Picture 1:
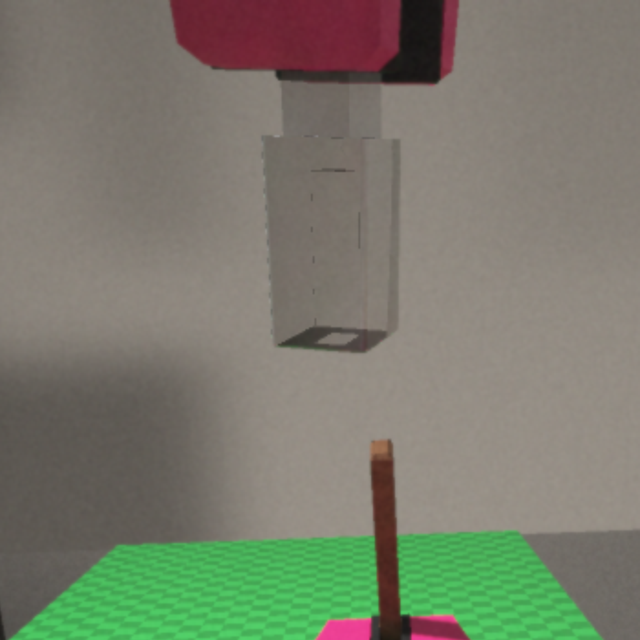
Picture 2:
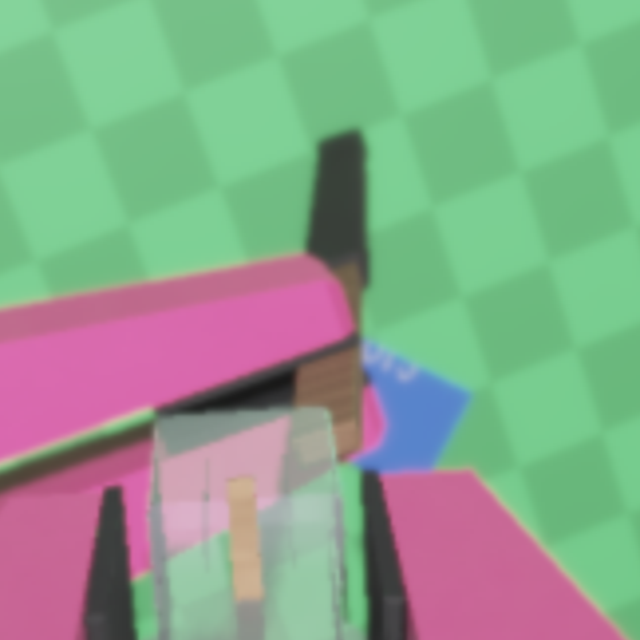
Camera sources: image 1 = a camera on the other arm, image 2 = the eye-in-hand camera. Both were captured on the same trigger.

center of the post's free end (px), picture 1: [381, 446]
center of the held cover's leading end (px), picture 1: [338, 338]
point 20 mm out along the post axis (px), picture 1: [371, 265]
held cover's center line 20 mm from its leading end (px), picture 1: [334, 119]
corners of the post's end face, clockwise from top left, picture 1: [371, 439], [390, 438], [391, 453], [371, 454]
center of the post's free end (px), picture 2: [326, 448]
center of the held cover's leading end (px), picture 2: [246, 474]
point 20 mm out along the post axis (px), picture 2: [322, 529]
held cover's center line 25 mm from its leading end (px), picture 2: [250, 608]
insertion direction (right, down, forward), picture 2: [0.03, -0.37, 0.93]
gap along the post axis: 13.7 mm
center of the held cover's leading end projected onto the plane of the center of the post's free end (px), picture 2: [255, 422]
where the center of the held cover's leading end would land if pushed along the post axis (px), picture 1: [347, 462]

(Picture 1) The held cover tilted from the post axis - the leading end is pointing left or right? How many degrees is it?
left, 3°

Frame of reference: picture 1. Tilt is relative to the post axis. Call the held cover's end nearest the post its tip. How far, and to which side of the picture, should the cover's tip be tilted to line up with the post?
3° to the right

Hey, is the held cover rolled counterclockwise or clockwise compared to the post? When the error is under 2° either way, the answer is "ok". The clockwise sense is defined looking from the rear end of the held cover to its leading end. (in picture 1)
clockwise

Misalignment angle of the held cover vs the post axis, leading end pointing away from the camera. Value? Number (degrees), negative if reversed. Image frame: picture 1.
-3

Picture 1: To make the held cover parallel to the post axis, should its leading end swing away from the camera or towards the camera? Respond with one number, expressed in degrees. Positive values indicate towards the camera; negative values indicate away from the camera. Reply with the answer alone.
-3

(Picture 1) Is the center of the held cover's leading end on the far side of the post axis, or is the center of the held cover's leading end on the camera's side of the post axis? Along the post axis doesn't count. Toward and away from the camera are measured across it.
camera's side

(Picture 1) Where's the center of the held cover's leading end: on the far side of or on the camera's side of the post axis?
camera's side

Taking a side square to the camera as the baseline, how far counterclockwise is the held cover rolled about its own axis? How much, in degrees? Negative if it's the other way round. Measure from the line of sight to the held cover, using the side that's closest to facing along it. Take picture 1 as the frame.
-18

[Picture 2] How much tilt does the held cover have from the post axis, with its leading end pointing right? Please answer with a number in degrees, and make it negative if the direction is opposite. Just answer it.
-4

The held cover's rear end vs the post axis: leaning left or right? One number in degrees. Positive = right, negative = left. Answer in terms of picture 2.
4
